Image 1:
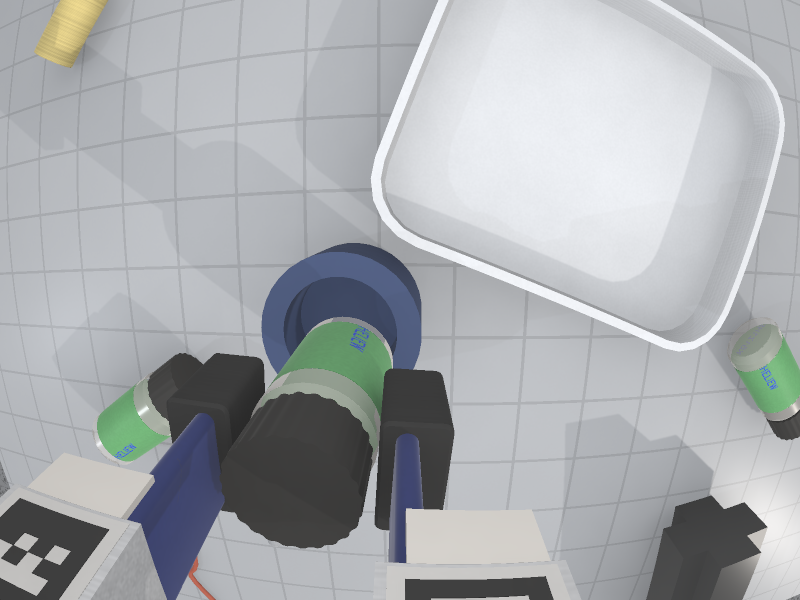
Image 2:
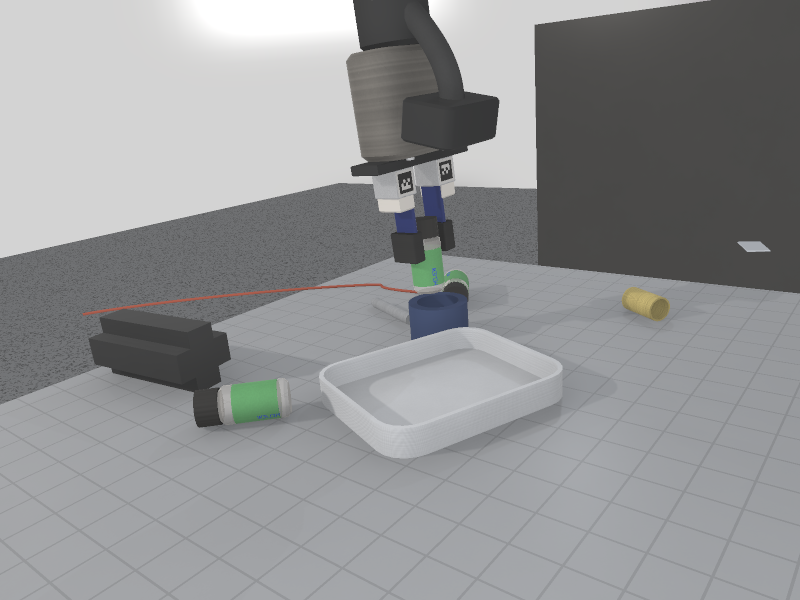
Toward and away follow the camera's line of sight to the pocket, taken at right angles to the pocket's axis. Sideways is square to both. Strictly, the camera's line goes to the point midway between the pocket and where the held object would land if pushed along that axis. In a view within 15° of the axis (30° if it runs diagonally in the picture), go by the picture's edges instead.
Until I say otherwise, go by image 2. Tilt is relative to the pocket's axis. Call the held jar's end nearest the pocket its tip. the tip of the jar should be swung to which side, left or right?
left
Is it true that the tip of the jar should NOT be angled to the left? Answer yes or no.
no
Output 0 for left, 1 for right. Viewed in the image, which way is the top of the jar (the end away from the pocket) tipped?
0
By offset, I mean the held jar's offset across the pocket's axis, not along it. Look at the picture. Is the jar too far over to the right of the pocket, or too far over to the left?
left
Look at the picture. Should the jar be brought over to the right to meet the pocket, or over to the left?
right
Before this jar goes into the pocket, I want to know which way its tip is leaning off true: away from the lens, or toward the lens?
Toward the lens
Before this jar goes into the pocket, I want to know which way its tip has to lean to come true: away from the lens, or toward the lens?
Away from the lens
